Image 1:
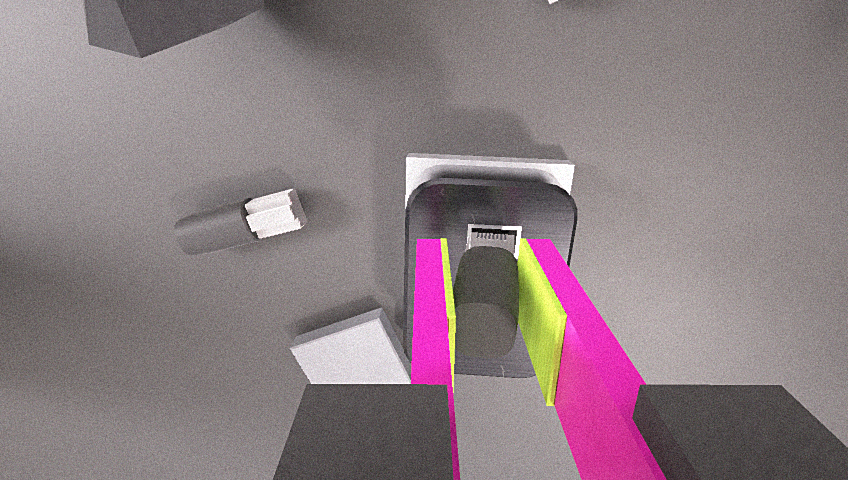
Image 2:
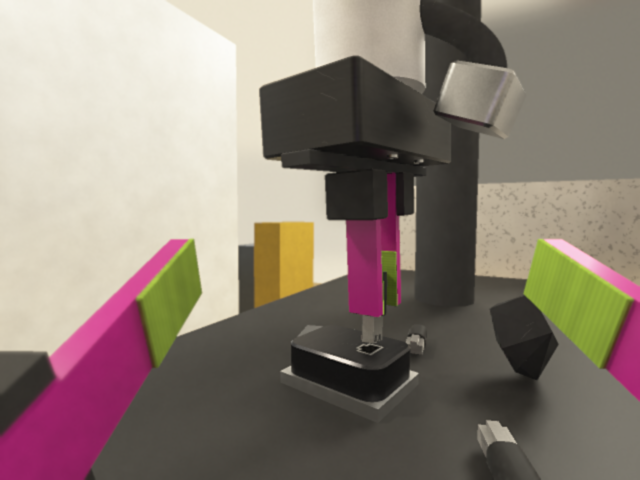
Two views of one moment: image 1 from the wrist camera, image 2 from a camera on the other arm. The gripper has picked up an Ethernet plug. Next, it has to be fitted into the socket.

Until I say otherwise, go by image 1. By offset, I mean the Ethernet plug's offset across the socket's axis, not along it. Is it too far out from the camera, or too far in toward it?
Too far in toward the camera, 1 mm.
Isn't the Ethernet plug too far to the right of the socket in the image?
No
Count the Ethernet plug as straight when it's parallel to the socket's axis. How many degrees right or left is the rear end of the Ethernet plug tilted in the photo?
7° left.
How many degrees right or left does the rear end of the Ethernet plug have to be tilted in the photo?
7° right.
